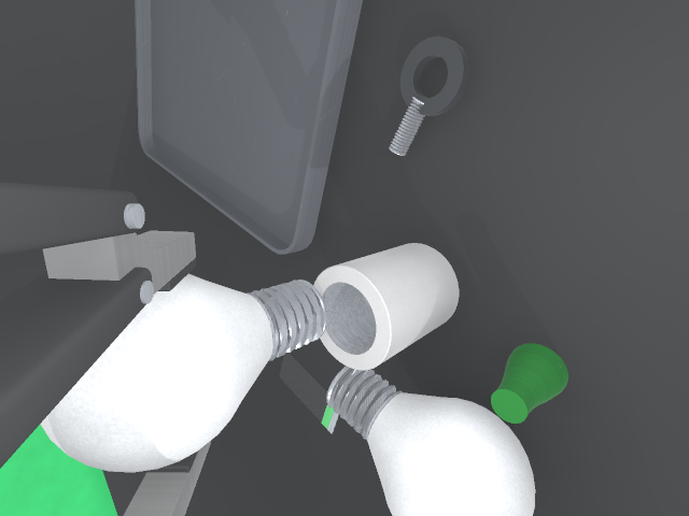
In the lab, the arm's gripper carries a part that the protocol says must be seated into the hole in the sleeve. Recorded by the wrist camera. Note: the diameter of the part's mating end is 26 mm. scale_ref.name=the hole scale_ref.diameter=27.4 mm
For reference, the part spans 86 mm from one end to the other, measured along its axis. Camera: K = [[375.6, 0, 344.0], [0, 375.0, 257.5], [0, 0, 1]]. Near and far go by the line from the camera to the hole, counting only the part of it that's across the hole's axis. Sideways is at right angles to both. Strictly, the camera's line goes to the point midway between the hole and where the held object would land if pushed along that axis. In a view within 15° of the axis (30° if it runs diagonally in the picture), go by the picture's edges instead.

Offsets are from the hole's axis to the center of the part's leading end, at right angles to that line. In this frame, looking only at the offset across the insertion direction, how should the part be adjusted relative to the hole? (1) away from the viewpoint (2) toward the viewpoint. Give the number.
2
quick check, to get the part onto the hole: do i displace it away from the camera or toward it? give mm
toward the camera, 19.2 mm
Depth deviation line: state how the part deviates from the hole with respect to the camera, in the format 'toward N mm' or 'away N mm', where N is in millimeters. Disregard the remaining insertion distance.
away 19.2 mm
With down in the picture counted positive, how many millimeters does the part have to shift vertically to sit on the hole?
9.0 mm
